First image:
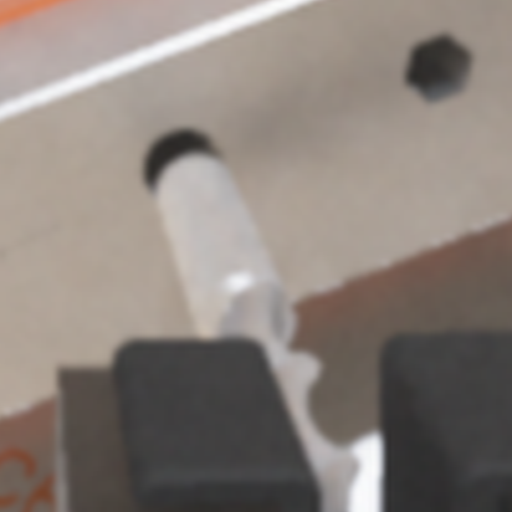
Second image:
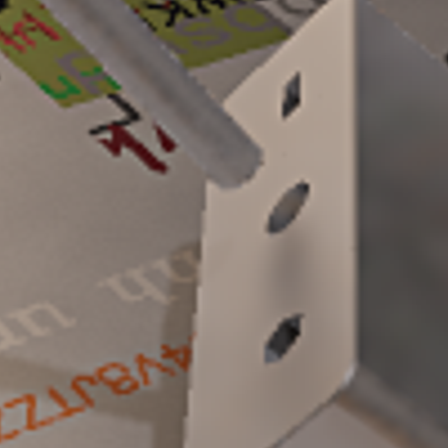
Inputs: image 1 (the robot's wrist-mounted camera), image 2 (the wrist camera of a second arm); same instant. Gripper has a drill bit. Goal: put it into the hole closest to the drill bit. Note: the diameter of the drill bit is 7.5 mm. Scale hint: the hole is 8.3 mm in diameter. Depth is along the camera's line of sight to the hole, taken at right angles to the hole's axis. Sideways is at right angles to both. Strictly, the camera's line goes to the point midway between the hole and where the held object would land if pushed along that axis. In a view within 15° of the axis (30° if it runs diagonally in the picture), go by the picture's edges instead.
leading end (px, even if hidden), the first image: [196, 192]
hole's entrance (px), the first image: [183, 167]
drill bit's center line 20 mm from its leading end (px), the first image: [216, 246]
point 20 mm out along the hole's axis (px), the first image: [222, 242]
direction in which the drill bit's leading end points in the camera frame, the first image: [-0.07, -0.15, 0.99]
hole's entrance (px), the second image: [287, 208]
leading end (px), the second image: [244, 173]
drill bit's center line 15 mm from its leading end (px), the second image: [168, 92]
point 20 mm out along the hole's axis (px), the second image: [170, 120]
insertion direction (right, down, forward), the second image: [0.75, 0.51, 0.42]
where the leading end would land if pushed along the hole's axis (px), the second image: [289, 206]
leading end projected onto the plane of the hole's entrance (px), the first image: [181, 164]
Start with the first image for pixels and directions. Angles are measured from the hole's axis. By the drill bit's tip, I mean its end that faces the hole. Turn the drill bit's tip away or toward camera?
toward
